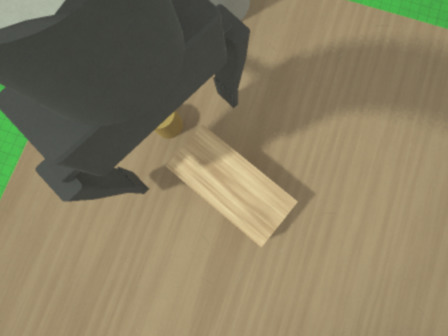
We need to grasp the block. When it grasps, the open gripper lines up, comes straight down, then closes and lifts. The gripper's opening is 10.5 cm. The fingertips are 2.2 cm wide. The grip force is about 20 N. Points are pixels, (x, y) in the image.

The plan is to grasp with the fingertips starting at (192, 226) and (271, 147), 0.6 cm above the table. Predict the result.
It's held firmly, and lifts cleanly.
